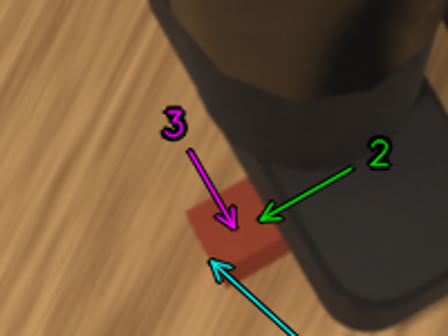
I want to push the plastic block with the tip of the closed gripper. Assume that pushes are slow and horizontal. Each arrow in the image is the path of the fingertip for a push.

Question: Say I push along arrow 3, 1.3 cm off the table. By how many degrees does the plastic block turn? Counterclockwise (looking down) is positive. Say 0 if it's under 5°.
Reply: 0
